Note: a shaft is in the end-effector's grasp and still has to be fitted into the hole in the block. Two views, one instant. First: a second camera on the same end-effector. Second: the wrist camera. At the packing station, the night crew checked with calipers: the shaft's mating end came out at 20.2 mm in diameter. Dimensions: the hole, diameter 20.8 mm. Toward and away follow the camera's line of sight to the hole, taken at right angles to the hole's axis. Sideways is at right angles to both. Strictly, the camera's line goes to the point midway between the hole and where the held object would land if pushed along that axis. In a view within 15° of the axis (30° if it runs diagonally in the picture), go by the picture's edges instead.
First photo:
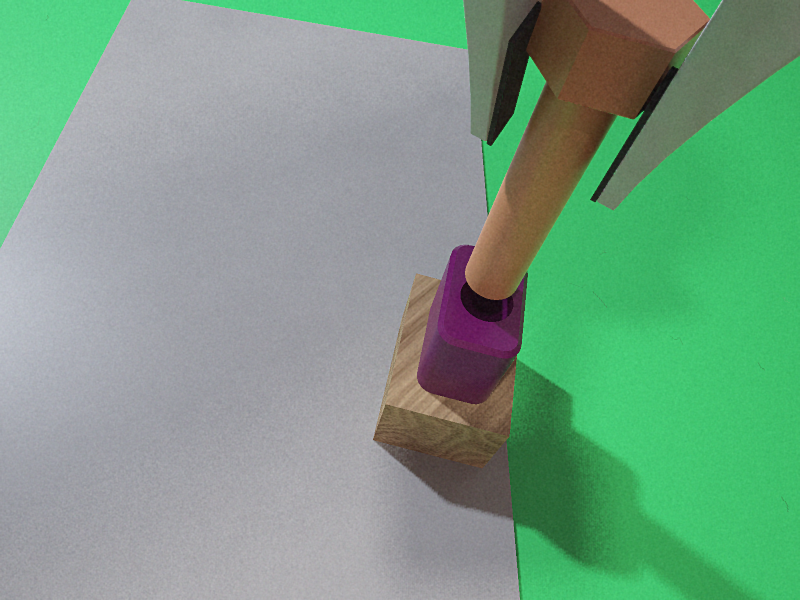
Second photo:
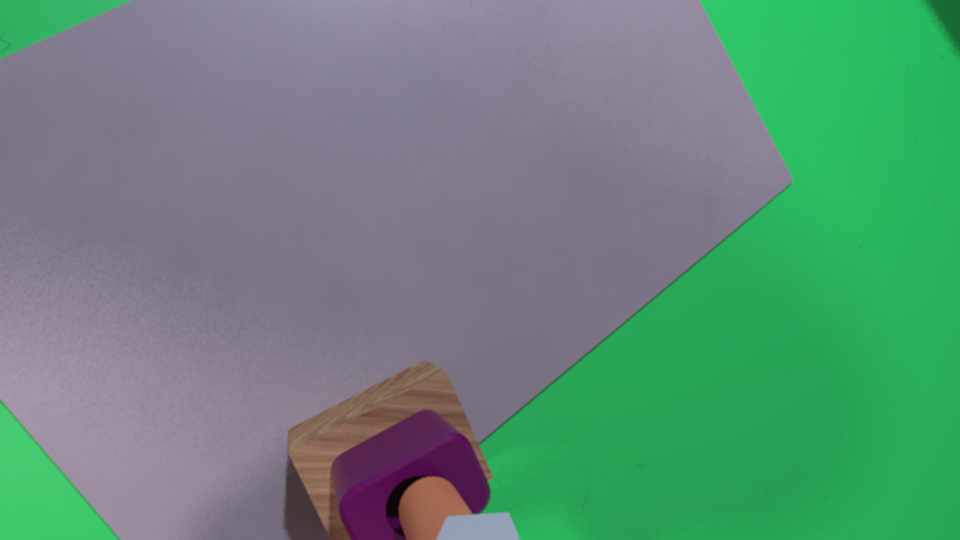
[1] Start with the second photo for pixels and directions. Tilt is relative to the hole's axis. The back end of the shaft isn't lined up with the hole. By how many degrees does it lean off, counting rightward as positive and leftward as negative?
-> -2°

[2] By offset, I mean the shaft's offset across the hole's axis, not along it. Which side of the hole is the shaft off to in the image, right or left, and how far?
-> Right, 3.5 mm

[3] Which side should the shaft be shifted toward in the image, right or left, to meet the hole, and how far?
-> Left, 3.5 mm

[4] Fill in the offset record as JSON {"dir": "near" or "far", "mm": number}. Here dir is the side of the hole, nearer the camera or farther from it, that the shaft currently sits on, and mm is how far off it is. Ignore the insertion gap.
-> {"dir": "near", "mm": 0.9}
